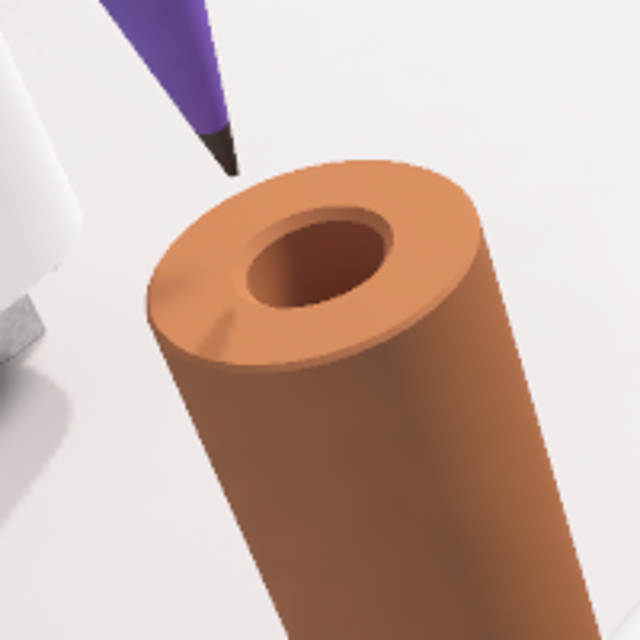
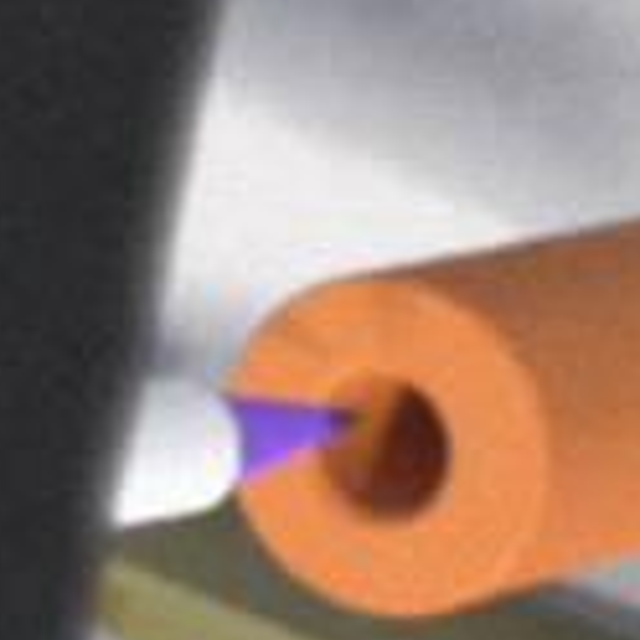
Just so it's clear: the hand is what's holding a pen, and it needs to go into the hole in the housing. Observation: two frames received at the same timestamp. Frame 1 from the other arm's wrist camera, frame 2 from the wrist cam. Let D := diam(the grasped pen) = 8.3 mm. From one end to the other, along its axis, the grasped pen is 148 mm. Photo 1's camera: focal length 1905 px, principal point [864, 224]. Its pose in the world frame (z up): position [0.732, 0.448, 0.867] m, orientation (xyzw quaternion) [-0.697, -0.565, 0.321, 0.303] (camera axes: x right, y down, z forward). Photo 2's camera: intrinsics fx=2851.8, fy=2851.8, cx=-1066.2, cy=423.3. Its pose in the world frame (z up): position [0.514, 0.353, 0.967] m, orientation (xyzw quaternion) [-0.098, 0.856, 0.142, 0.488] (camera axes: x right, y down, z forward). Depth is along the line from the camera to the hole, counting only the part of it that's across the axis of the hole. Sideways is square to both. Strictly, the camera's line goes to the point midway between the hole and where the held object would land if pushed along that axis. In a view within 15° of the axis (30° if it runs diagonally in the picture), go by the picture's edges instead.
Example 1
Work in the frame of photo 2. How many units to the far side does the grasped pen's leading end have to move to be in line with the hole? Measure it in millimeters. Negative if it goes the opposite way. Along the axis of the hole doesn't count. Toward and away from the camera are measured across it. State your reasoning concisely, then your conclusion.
Photo 2: leading end at [356, 415], hole at [374, 445]
Photo 1: leading end at [233, 174], hole at [312, 255]
Let g be the gap along the axis, d the offset away from photo 2's camera, and s the offset downward in photo 2
s ≈ -2.2 mm
In photo 2 it looks 0.5 mm out along the axis: 0.57 g + 0.82 d + 0.01 s = 0.5
In photo 1 it looks 7.1 mm out along the axis: 0.82 g - 0.55 d + 0.15 s = 7.1
Solving: g = 6.5 mm, d = -3.9 mm
Answer: 3.9
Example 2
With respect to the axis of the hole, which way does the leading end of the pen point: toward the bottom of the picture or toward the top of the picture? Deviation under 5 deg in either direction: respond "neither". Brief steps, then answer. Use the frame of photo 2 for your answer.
Leading end at [356, 415]
10 mm back along its center line: [258, 431]
If it were straight, that would be at [260, 438]
The difference has a component of 6.7 px toward the top of the picture
At about 15.62 px/mm, that's 6.7 / 15.62 = 0.4 mm
Its back end leans asin(0.4 / 10) = 2° that way, so its leading end points toward the bottom of the picture
Answer: neither
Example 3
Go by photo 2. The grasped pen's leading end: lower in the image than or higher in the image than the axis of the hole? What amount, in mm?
Higher, 2.2 mm
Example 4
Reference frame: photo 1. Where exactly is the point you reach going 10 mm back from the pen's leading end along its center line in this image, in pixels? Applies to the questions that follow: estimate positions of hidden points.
[181, 55]
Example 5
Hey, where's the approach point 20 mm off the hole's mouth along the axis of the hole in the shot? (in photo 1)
[225, 13]
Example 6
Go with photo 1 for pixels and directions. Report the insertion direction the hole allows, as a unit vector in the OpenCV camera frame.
[0.11, 0.79, 0.61]
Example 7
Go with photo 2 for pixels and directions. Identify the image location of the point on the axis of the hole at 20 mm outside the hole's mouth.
[183, 491]
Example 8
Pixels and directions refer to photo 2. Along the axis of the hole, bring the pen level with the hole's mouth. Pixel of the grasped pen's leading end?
[415, 401]
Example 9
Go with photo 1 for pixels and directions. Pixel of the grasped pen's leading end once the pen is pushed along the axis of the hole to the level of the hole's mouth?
[261, 246]
